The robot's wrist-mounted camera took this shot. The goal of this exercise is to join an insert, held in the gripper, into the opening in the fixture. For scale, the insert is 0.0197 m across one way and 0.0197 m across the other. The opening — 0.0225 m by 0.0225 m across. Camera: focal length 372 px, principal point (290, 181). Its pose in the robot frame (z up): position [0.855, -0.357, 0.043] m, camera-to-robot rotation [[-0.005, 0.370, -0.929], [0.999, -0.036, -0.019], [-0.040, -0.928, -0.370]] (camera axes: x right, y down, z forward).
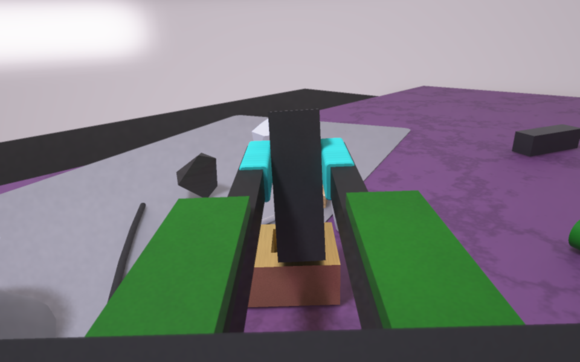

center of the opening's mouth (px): (294, 239)
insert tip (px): (301, 252)
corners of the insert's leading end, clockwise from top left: (279, 245), (322, 243), (325, 260), (277, 262)
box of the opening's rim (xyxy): [270, 227, 319, 252]
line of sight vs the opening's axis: 59.3°
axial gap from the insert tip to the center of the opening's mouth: 4.8 mm
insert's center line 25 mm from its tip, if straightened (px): (299, 200)
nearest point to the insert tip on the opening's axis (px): (294, 230)
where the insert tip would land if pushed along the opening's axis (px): (301, 261)

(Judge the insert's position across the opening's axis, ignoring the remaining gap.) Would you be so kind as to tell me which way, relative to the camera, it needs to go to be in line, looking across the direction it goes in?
Away from the camera

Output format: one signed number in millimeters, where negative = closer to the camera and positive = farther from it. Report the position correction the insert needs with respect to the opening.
19.2

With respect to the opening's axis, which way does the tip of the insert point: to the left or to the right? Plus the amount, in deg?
1.0° right

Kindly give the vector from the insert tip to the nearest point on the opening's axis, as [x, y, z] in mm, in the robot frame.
[-19.2, -2.8, 0.0]

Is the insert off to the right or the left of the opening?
It's off to the right.

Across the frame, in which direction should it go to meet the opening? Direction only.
left

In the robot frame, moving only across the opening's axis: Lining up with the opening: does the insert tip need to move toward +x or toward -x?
-x

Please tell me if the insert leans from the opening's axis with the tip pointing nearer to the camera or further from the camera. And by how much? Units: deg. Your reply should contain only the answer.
10.8° nearer

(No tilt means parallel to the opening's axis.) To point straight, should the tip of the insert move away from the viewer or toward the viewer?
away
